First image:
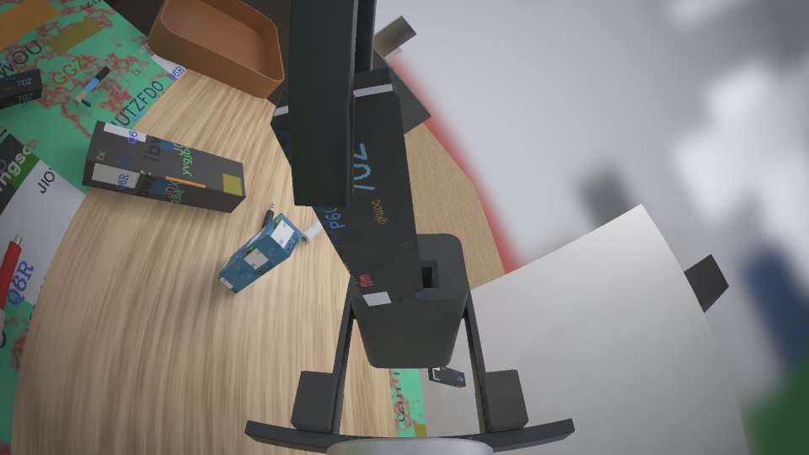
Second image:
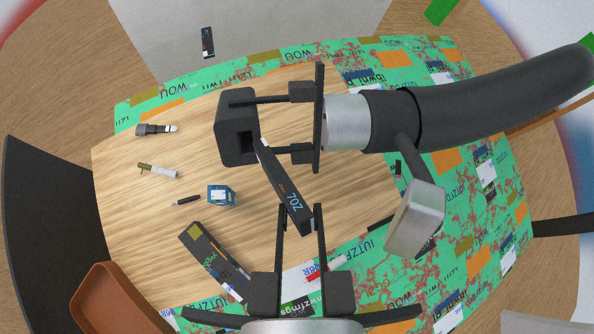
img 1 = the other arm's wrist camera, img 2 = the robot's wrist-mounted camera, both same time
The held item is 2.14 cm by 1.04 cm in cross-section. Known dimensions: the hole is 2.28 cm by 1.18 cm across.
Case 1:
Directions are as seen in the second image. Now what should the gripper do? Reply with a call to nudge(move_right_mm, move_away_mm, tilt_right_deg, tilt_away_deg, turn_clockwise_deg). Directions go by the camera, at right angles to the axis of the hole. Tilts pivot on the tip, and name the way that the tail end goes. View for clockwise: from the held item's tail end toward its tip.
nudge(-11.3, -4.0, -15, -4, 7)
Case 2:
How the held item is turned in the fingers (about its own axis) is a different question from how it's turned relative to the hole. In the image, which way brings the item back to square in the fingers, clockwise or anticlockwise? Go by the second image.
clockwise
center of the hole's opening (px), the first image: [406, 274]
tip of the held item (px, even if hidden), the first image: [395, 290]
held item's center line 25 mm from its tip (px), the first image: [385, 261]
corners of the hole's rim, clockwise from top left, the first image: [380, 264], [432, 264], [434, 285], [378, 285]
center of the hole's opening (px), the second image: [246, 143]
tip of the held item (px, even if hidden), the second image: [260, 148]
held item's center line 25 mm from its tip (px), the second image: [271, 166]
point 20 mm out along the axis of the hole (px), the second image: [247, 157]
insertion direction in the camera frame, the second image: [-0.23, -0.63, 0.74]
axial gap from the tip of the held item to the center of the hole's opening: 4 mm
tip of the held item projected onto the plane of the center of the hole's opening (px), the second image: [259, 145]
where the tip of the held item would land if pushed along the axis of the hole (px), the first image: [395, 295]
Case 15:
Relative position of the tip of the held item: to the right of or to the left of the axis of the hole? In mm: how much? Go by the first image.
left, 5 mm
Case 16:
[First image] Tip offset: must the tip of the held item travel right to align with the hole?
yes
